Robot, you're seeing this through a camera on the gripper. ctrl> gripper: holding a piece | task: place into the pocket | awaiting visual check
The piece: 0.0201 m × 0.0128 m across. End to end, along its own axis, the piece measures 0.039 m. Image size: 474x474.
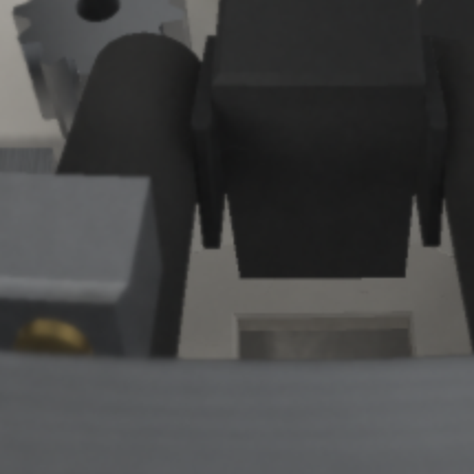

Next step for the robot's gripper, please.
It's lined up and straight, so guide it straight in.
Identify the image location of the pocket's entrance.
(325, 373)
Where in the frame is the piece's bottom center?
(321, 237)
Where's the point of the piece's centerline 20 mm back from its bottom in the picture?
(319, 144)
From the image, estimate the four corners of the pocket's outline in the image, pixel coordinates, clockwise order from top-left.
(236, 316), (409, 314), (420, 430), (235, 434)
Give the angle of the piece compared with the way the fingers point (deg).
71.4
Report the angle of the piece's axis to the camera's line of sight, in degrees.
31.1
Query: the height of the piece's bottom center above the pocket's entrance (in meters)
0.0387
